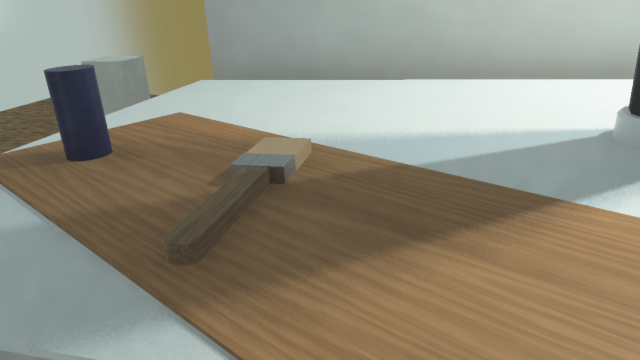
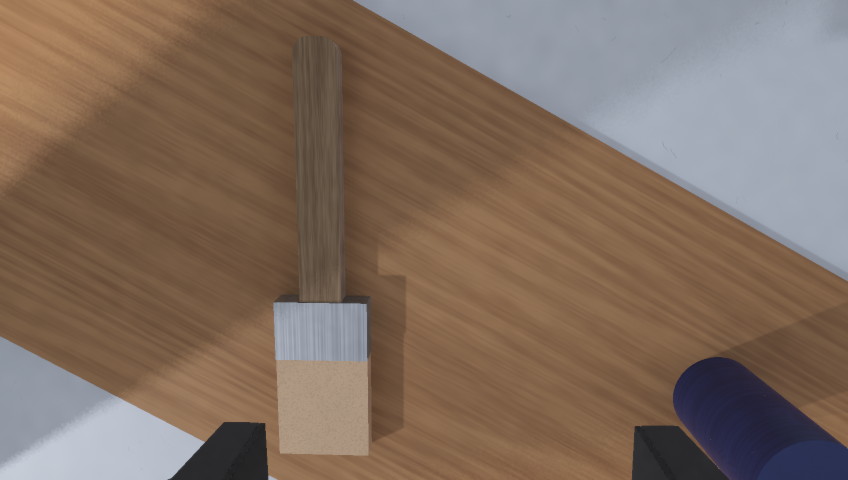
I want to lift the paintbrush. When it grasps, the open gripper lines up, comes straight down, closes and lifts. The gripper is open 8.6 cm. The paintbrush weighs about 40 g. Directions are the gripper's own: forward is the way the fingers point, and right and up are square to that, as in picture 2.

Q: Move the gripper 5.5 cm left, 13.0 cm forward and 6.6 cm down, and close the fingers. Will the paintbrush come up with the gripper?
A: Yes

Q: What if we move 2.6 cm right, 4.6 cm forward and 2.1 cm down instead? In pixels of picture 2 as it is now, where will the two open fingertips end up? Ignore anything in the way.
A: (394, 439) and (669, 441)

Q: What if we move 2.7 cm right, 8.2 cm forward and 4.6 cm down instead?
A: (406, 453) and (635, 455)

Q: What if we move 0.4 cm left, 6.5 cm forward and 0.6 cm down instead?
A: (310, 371) and (562, 372)

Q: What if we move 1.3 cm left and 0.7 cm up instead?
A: (210, 426) and (576, 429)
